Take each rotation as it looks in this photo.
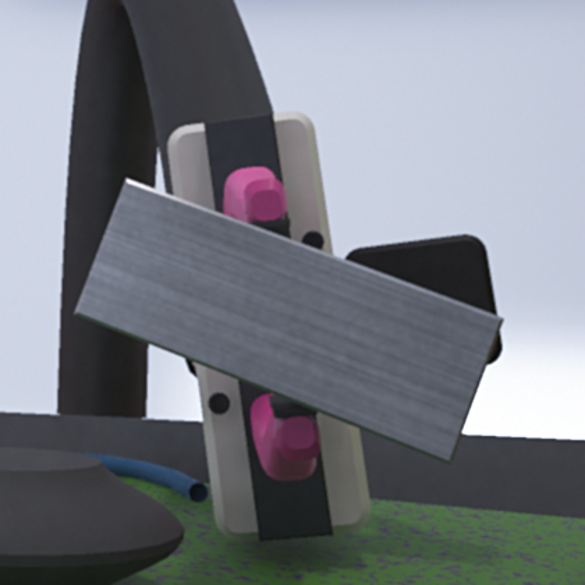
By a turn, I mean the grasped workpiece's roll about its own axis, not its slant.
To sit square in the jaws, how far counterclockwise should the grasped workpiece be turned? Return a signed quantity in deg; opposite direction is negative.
28
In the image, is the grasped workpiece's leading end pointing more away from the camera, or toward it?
toward
